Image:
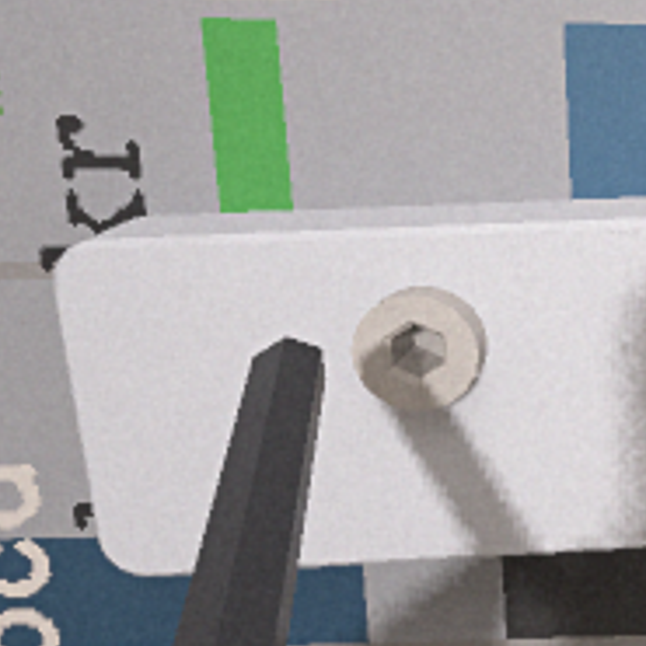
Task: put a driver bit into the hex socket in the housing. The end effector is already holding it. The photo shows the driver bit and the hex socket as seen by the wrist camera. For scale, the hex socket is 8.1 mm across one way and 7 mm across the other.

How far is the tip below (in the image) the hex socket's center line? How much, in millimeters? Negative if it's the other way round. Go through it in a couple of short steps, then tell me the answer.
Tip at (290, 366), hex socket at (415, 353)
Gap along the axis ≈ 35.0 mm
Pushed straight in, it lands at (406, 271)
Its miss has a component of 83.0 px up in the image
Scale that way ≈ 6.82 px/mm
Offset = 83.0 / 6.82 = 12.2 mm
So: -12.2
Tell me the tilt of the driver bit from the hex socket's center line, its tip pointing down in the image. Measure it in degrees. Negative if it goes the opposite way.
-4
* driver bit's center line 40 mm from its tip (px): (248, 566)
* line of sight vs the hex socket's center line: 28°
